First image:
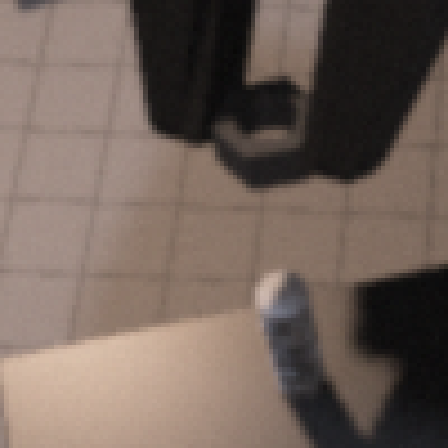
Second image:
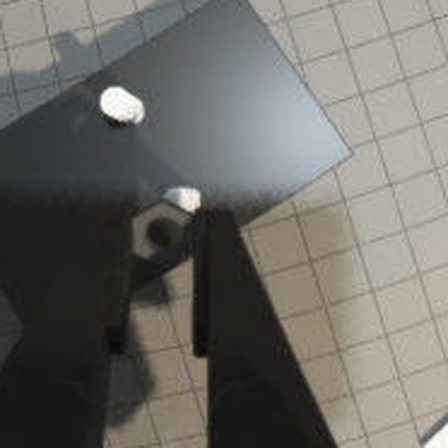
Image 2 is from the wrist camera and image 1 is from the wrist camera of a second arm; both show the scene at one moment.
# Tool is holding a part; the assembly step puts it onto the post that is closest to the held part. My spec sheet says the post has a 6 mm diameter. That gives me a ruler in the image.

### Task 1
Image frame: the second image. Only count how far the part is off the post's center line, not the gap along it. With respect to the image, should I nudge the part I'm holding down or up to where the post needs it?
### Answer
up
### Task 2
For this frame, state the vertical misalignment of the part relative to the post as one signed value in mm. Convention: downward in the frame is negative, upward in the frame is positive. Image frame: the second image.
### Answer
-4 mm
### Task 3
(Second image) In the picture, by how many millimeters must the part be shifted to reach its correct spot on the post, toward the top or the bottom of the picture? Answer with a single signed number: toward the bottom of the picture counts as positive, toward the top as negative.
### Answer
-4 mm
